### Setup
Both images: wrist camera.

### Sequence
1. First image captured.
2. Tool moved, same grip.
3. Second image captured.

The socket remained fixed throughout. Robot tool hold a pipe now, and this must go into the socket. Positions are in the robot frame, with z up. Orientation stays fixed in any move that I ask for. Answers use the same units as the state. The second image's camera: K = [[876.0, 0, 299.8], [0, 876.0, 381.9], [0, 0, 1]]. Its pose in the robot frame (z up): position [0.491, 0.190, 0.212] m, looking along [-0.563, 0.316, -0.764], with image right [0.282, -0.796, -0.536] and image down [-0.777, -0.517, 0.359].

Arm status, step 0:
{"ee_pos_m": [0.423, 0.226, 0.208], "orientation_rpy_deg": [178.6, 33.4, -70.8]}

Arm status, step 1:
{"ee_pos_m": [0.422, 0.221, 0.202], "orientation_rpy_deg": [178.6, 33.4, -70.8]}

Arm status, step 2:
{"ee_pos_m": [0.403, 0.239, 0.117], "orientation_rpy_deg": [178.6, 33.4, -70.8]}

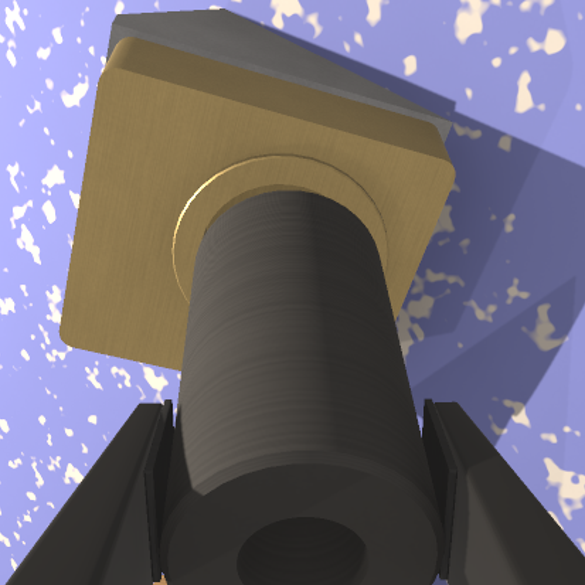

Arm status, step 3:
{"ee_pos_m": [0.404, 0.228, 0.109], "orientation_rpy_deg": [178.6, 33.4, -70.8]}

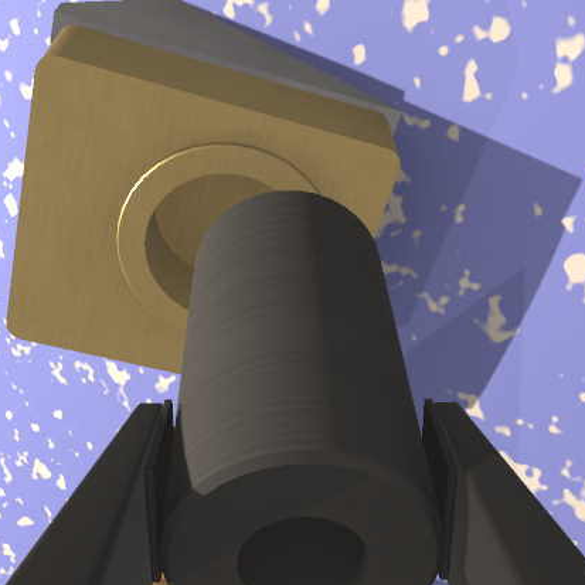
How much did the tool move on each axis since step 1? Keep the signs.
[-0.018, 0.007, -0.093]
